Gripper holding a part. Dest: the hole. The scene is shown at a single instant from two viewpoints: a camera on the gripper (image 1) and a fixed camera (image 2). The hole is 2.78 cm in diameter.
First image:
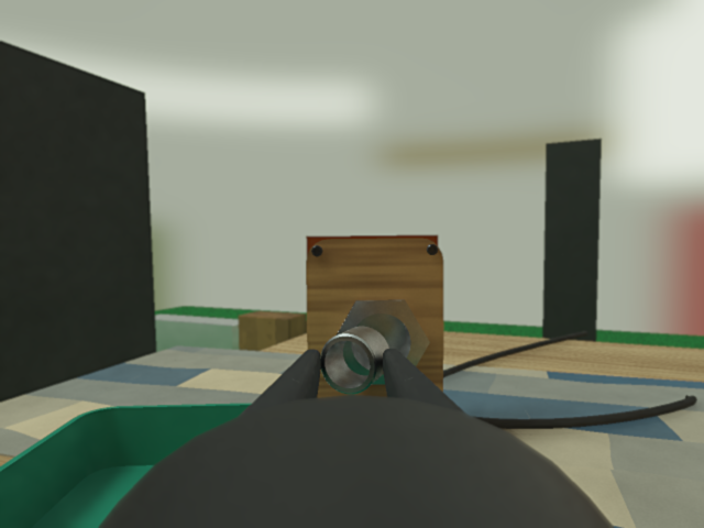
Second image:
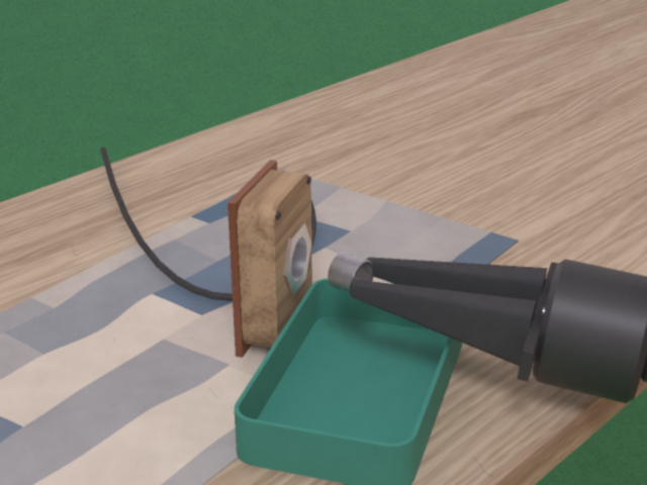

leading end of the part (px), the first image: [363, 353]
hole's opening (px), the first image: [381, 342]
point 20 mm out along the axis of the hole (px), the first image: [384, 353]
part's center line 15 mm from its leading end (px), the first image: [350, 362]
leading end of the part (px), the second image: [339, 269]
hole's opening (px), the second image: [299, 259]
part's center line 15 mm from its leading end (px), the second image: [359, 276]
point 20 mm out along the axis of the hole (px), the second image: [329, 263]
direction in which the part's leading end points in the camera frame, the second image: [-0.77, -0.27, 0.57]
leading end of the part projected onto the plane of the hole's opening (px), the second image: [294, 262]
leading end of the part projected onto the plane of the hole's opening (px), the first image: [361, 338]
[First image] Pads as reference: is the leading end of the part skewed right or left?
right
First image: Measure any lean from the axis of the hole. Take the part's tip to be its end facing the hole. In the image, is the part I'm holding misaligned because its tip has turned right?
Yes
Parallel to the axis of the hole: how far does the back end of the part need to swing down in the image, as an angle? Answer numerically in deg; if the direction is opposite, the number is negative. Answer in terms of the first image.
1
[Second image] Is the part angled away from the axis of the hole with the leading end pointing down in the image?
no
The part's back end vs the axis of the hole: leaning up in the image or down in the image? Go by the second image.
down
